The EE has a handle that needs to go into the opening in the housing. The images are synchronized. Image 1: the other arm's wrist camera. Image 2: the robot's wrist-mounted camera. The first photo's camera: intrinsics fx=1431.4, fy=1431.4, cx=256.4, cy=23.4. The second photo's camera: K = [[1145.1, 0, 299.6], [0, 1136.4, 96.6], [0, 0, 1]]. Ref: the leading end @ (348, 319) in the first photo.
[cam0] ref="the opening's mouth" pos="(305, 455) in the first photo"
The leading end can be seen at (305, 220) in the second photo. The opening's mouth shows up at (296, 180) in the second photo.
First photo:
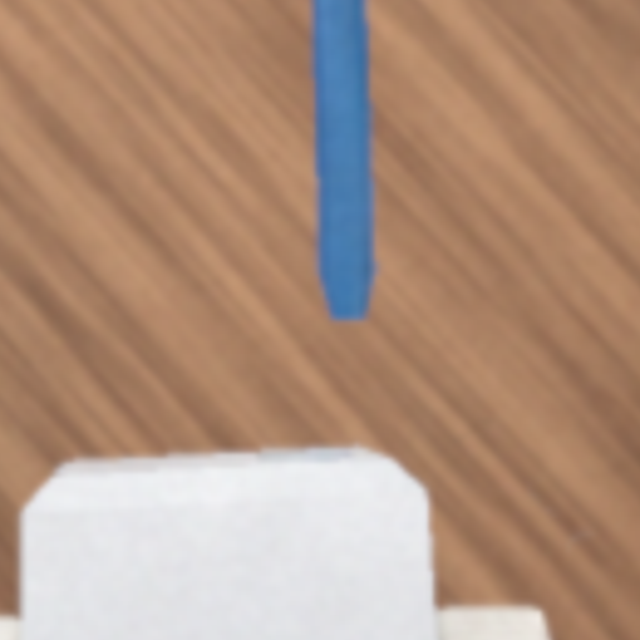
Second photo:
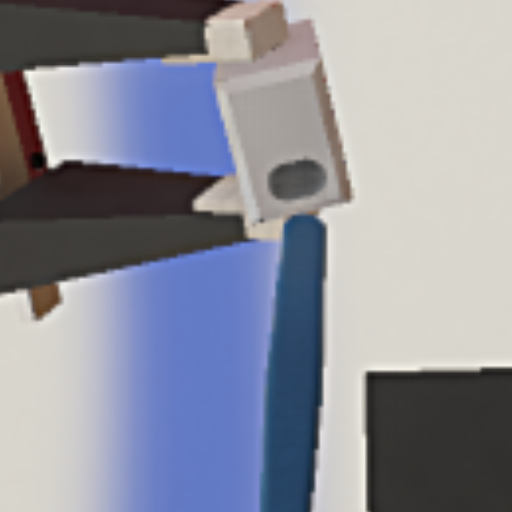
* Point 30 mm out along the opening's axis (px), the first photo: (287, 114)
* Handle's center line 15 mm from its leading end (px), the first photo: (344, 151)
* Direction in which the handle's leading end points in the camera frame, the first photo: [0.02, 0.99, -0.16]
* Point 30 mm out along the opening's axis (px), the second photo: (301, 235)
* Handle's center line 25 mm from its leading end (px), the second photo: (301, 277)
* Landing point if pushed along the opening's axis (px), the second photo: (303, 200)
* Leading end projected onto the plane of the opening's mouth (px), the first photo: (356, 452)
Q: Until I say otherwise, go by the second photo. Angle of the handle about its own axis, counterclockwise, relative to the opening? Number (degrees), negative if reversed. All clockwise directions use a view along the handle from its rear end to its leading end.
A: -16.3
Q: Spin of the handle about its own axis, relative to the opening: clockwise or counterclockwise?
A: Clockwise
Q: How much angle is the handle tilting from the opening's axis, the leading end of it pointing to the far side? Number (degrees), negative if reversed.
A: -1.9
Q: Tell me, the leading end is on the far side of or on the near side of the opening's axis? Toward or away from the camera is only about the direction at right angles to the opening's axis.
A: Far side
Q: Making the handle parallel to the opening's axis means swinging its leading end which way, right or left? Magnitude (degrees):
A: Left, 3.7°
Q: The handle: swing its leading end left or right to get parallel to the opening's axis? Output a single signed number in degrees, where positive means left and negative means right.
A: 3.7
